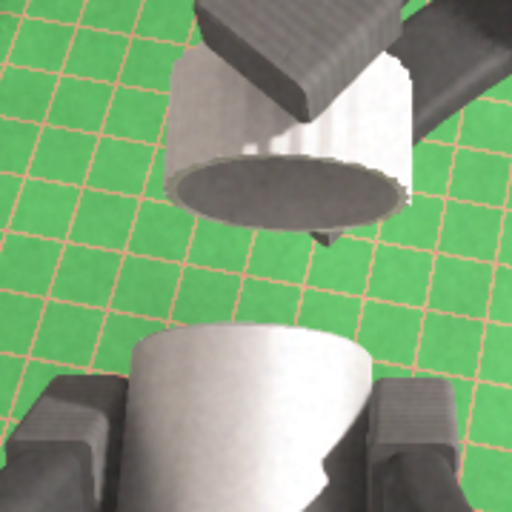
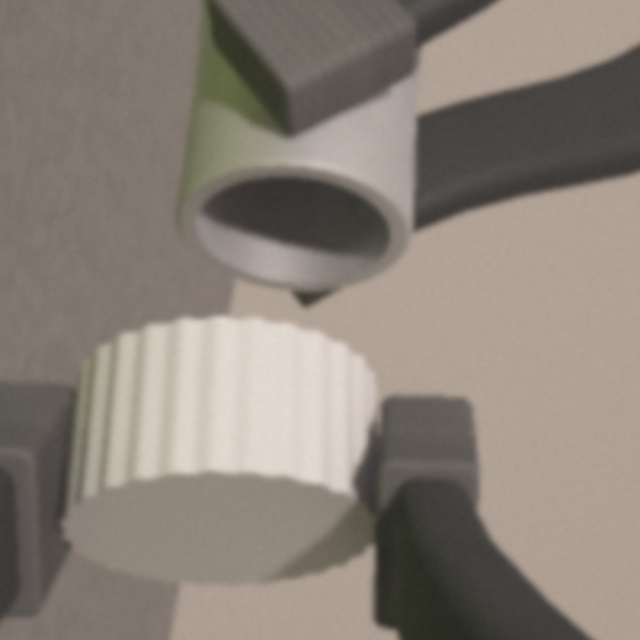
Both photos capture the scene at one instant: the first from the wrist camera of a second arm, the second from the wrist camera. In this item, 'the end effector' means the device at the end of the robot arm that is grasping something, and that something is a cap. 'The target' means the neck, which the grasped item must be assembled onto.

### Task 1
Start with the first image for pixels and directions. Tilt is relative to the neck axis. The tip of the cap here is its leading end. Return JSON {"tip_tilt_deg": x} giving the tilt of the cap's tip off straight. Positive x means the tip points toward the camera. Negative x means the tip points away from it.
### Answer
{"tip_tilt_deg": -3.6}
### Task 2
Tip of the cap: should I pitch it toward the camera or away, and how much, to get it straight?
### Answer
Toward, 3.6°
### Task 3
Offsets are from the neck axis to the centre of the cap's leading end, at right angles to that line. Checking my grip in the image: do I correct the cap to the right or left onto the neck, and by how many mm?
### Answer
Left, 3.6 mm
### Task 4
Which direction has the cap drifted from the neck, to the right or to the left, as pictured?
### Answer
It has drifted to the right.
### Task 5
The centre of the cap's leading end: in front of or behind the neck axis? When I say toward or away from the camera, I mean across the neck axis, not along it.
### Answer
Behind
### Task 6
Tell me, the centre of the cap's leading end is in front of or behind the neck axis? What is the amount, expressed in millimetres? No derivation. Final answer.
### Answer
Behind, 5.3 mm
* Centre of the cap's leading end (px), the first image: [288, 197]
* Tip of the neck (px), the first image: [253, 354]
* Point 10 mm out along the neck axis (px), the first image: [257, 280]
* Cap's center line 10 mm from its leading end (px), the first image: [290, 130]
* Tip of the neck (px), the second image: [294, 232]
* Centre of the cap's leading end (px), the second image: [228, 390]
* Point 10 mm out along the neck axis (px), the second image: [288, 299]
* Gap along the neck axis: 24.2 mm
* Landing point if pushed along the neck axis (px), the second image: [248, 218]
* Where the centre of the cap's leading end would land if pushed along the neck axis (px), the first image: [280, 365]
